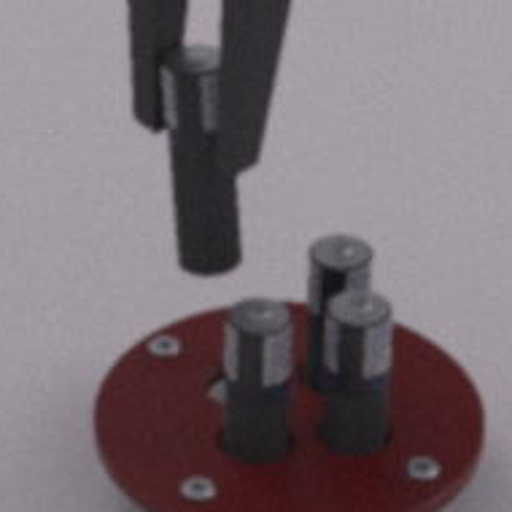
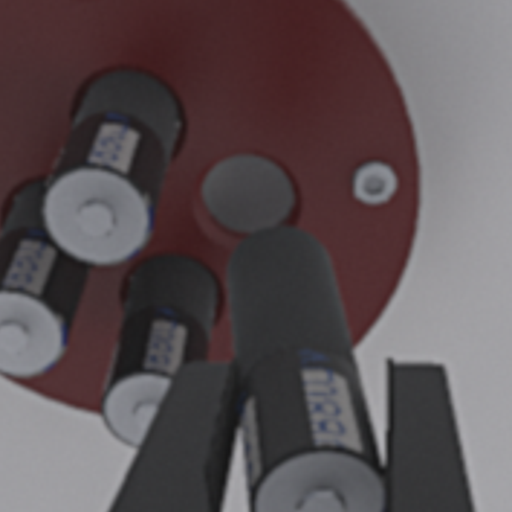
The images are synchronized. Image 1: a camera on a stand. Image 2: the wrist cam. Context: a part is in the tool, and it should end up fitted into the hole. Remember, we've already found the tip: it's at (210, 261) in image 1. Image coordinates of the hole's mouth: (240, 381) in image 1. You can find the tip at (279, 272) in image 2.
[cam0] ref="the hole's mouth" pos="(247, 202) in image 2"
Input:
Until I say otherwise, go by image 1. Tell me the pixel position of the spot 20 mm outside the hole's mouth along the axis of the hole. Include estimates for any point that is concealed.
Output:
(242, 309)
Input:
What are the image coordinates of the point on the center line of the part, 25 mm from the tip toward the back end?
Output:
(202, 162)
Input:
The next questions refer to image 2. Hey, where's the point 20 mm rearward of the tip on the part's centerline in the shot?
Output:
(292, 348)
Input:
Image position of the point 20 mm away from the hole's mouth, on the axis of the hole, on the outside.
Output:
(242, 260)
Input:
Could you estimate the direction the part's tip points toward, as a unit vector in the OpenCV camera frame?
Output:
[-0.17, -0.55, 0.82]
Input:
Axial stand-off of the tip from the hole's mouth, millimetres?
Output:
32.2 mm
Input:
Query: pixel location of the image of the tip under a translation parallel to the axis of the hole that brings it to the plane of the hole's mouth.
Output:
(282, 177)
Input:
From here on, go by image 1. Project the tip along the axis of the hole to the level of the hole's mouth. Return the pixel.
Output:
(208, 379)
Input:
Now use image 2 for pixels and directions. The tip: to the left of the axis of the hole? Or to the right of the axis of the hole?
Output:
Right
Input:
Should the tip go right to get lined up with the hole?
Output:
No
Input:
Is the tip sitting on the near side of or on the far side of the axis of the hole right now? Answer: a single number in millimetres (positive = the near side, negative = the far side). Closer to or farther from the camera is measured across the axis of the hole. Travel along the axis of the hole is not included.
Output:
4.8
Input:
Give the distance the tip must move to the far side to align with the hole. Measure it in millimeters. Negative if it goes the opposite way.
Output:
4.8
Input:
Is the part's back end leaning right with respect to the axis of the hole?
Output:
Yes
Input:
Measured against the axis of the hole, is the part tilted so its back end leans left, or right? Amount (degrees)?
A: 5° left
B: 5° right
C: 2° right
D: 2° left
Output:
B
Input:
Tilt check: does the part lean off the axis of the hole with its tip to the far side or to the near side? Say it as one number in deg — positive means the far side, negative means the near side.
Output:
1
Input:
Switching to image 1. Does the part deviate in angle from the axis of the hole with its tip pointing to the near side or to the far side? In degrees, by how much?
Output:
4° to the near side
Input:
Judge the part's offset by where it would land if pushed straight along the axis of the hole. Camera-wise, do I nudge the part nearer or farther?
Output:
nearer
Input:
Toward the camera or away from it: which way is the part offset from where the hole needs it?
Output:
Away
